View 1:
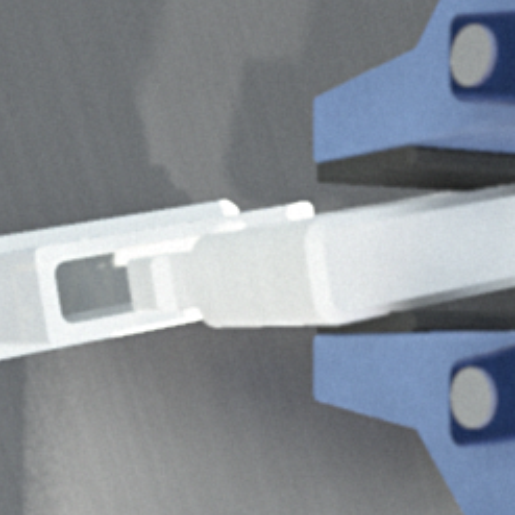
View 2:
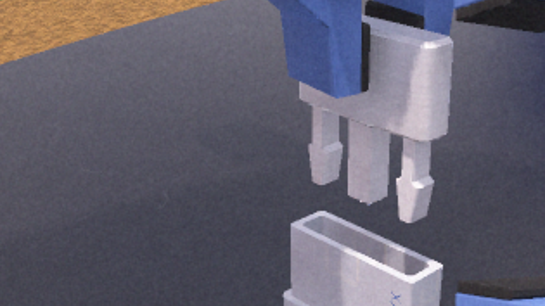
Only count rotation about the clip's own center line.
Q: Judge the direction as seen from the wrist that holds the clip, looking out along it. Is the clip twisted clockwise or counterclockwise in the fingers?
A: Counterclockwise

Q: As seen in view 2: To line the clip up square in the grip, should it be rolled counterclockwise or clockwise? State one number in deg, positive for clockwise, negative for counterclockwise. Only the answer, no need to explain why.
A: +10.4

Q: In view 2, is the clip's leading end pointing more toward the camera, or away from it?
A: Away

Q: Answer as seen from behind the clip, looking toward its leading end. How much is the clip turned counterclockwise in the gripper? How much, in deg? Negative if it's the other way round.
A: +10.4

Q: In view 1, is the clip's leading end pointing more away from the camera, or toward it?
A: Away
